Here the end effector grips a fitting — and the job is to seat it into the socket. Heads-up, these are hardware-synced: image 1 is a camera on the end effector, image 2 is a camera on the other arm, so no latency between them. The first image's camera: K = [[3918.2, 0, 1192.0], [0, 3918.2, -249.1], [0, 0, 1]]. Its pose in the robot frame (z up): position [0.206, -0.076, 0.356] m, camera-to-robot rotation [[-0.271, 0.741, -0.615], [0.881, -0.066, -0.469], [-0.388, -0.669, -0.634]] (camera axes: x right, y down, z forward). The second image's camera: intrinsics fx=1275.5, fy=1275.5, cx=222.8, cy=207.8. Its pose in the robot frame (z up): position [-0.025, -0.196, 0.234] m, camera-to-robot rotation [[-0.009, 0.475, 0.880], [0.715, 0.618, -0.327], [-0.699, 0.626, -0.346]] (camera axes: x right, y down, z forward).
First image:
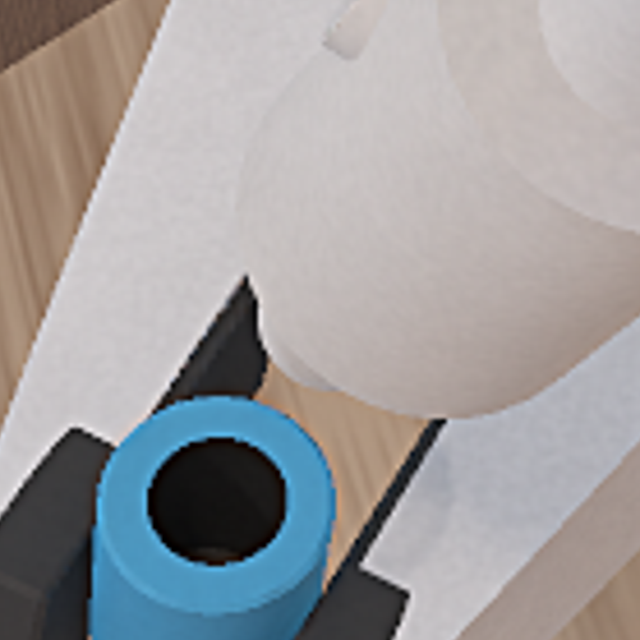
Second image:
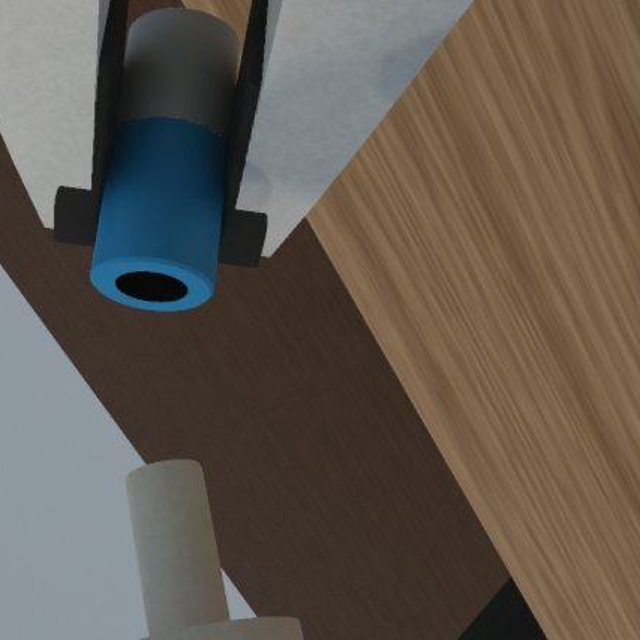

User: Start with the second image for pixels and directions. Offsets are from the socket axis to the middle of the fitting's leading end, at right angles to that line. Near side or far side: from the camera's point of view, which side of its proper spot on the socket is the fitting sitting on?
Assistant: Near side
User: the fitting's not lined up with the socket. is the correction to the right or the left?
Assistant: to the left
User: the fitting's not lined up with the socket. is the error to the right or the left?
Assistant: to the right
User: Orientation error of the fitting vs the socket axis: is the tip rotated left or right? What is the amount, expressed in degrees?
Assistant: Left, 16°
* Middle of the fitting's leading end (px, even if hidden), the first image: [325, 324]
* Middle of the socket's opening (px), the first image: [217, 500]
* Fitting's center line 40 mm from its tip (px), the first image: [588, 79]
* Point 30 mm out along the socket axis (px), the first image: [245, 283]
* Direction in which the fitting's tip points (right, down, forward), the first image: [-0.50, 0.42, 0.76]
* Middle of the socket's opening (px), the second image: [151, 287]
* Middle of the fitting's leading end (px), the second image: [162, 471]
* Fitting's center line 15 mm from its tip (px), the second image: [188, 617]
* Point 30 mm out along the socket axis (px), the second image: [116, 549]
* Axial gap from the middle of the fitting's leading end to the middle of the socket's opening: 22.2 mm
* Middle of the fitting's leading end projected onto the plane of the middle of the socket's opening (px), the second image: [185, 279]
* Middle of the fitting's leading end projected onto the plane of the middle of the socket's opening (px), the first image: [299, 481]
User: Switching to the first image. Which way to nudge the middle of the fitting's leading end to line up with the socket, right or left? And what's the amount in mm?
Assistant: Left, 4.7 mm
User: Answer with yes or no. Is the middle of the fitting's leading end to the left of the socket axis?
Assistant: No
